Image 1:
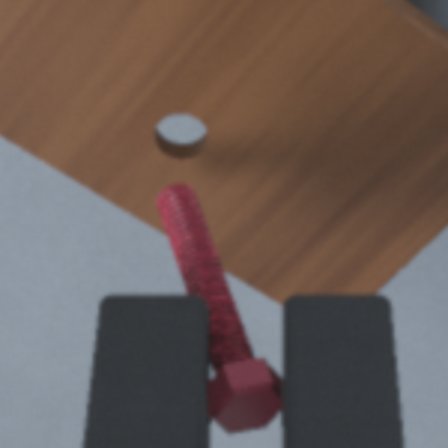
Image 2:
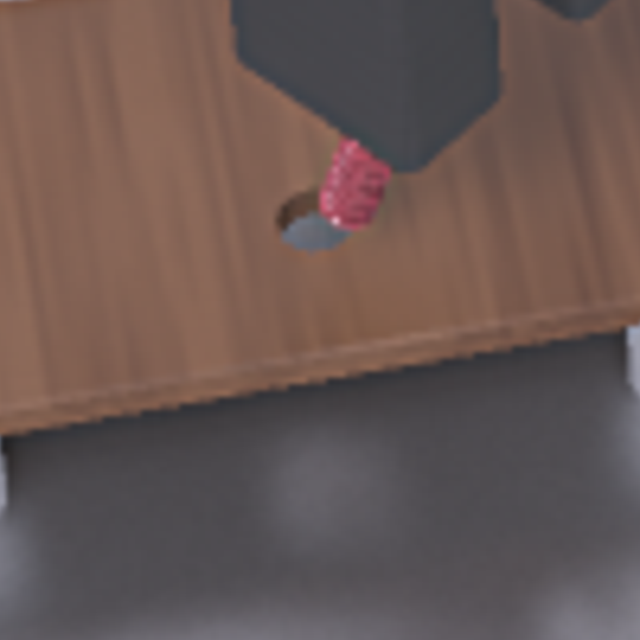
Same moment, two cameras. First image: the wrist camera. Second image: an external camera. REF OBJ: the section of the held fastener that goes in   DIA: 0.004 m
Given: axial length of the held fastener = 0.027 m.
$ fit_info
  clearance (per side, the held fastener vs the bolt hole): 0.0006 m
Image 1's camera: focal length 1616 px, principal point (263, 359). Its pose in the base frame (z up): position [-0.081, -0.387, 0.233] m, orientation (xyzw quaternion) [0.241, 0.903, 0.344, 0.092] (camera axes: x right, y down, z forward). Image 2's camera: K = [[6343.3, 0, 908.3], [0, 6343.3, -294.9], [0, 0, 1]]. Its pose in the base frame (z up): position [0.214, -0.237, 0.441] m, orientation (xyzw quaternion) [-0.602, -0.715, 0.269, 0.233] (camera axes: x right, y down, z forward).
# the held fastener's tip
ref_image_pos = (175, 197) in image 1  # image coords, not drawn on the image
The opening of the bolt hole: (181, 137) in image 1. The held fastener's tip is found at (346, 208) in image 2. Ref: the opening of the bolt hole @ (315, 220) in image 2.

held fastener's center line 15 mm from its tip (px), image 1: (215, 311)
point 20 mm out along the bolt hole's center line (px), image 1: (172, 265)
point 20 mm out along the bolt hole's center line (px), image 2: (296, 31)
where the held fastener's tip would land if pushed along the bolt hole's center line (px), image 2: (350, 252)
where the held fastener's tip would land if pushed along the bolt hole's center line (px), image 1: (177, 168)
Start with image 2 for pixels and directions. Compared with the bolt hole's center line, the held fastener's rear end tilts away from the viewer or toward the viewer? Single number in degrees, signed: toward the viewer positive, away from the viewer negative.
-4
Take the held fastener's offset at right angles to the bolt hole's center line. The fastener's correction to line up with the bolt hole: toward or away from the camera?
Away
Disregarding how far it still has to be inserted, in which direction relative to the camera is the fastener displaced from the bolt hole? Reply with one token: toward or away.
toward
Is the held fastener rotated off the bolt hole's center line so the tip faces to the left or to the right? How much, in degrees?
18° left
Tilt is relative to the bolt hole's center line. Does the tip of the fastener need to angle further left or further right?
Further right
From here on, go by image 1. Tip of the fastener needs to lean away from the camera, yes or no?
Yes
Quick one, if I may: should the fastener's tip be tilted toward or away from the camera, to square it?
Away
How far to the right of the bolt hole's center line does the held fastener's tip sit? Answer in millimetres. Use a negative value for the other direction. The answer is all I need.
0
